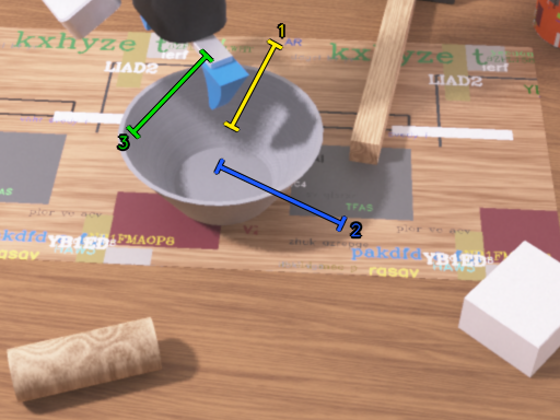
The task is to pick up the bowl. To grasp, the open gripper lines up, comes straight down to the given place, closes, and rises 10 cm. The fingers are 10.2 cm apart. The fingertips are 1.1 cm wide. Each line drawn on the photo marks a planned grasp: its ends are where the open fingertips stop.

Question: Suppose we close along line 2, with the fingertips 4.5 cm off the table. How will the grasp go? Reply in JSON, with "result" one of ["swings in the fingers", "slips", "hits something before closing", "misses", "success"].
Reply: {"result": "swings in the fingers"}
